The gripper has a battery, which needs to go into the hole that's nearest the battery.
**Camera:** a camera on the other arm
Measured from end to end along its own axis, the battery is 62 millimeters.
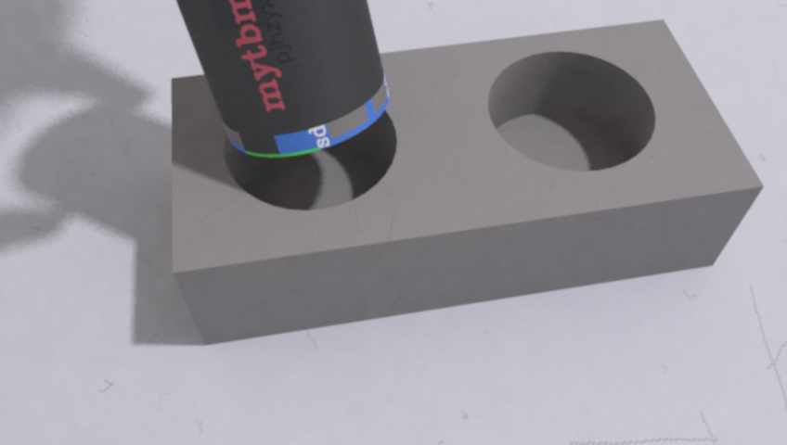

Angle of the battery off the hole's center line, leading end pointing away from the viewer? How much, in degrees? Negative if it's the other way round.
-20
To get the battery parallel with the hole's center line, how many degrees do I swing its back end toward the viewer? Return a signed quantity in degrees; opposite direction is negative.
20
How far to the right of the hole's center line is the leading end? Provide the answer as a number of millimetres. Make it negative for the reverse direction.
0.4
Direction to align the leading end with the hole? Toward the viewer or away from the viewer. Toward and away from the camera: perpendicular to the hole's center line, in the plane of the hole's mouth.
toward
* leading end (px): (309, 114)
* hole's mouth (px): (310, 141)
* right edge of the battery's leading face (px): (388, 93)
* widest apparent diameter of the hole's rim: 173 px
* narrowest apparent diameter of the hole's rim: 127 px
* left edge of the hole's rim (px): (224, 151)
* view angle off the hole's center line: 42°
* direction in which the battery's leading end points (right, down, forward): [0.21, 0.80, 0.57]
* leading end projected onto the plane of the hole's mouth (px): (312, 137)
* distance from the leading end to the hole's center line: 1.0 mm
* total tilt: 22°
